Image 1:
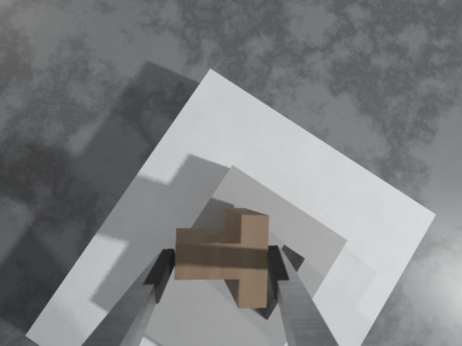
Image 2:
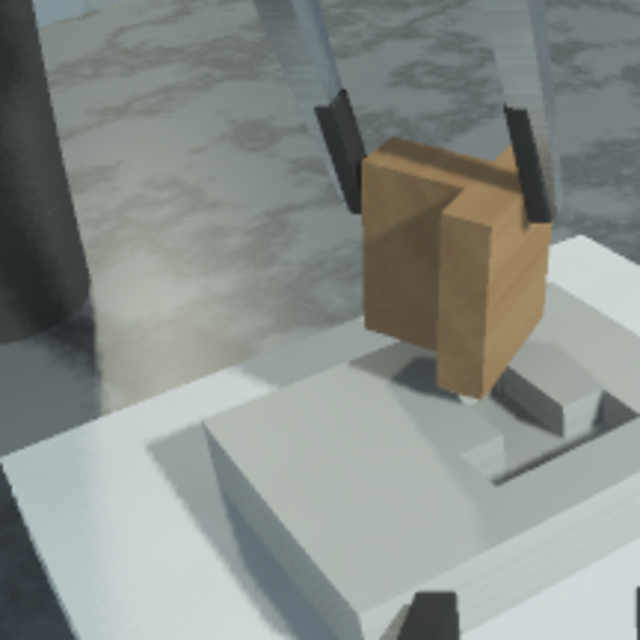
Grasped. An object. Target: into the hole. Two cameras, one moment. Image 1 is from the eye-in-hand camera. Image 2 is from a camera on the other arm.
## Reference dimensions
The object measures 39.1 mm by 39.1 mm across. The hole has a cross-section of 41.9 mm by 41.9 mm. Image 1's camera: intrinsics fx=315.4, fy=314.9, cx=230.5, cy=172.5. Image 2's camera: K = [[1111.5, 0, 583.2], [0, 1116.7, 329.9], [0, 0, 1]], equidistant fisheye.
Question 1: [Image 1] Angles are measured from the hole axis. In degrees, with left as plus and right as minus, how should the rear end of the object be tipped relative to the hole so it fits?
+8°

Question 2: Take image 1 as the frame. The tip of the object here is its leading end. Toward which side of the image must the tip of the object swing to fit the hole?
Right

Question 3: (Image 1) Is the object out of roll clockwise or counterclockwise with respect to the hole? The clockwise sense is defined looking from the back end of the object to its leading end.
Counterclockwise

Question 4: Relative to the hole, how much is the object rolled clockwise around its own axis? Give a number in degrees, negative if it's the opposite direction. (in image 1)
-31

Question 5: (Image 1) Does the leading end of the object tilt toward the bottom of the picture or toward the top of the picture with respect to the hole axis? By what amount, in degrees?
3 deg up

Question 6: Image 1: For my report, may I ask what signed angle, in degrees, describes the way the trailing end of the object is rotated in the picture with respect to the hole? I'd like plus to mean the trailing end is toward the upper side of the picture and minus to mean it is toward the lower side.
-3°

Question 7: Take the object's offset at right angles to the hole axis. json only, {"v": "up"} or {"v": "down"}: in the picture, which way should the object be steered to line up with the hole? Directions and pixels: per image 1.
{"v": "down"}

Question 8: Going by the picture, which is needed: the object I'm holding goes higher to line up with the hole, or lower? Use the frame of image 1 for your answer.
lower
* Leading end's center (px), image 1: [210, 241]
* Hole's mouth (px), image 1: [256, 269]
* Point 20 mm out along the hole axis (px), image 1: [260, 277]
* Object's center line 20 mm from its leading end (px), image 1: [214, 248]
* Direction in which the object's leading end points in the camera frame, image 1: [-0.17, 0.04, 0.98]
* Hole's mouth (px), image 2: [518, 408]
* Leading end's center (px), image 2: [444, 334]
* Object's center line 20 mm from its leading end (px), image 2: [446, 269]
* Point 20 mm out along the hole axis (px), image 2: [514, 337]
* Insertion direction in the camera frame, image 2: [0.02, 0.85, 0.52]
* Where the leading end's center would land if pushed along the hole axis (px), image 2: [446, 354]
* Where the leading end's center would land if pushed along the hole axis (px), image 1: [210, 240]
